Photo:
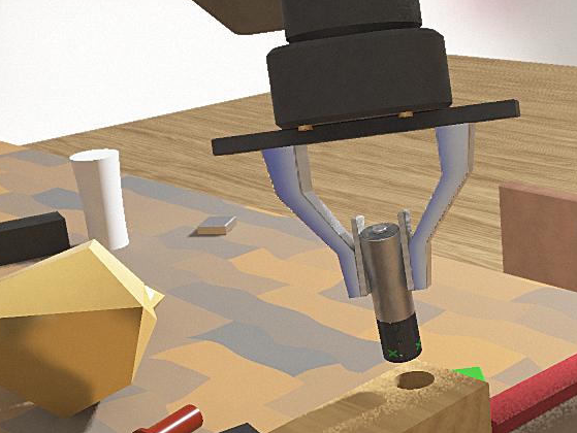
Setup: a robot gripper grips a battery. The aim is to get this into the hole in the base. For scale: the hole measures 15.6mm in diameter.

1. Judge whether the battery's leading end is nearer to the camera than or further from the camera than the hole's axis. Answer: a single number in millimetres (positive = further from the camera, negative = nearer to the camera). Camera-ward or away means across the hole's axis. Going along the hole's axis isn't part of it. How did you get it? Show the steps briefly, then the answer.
Lower end at (402, 353), hole at (413, 380)
Gap along the axis ≈ 12.5 mm
Pushed straight in, it lands at (405, 384)
Its miss has a component of 3.2 px nearer to the camera
Scale that way ≈ 1.18 px/mm
Offset = 3.2 / 1.18 = 2.7 mm
So: -2.7
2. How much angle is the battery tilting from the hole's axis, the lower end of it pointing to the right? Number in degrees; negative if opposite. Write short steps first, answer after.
Lower end at (402, 353)
50 mm back along its center line: (379, 230)
If it were straight, that would be at (391, 223)
The difference has a component of 12.3 px to the left
At about 2.88 px/mm, that's 12.3 / 2.88 = 4.3 mm
Its rear end leans asin(4.3 / 50) = 5° that way, so its lower end points to the right
So: 5
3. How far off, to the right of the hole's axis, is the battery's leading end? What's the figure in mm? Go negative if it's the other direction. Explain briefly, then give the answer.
Lower end at (402, 353), hole at (413, 380)
Gap along the axis ≈ 12.5 mm
Pushed straight in, it lands at (405, 384)
Its miss has a component of 8.4 px to the left
Scale that way ≈ 2.71 px/mm
Offset = 8.4 / 2.71 = 3.1 mm
So: -3.1
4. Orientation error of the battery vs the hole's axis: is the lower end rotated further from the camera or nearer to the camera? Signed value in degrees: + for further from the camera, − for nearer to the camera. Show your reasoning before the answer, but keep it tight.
Lower end at (402, 353)
50 mm back along its center line: (379, 230)
If it were straight, that would be at (391, 223)
The difference has a component of 4.8 px nearer to the camera
At about 0.86 px/mm, that's 4.8 / 0.86 = 5.6 mm
Its rear end leans asin(5.6 / 50) = 6° that way, so its lower end points further from the camera
So: 6
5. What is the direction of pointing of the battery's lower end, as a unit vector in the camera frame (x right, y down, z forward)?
[0.12, 0.90, 0.42]
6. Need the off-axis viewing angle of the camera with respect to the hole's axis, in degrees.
64°
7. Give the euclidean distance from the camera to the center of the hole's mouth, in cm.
41.3 cm
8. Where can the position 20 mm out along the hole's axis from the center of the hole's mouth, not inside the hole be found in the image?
(409, 330)
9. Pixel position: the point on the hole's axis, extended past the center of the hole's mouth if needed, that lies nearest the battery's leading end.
(411, 349)
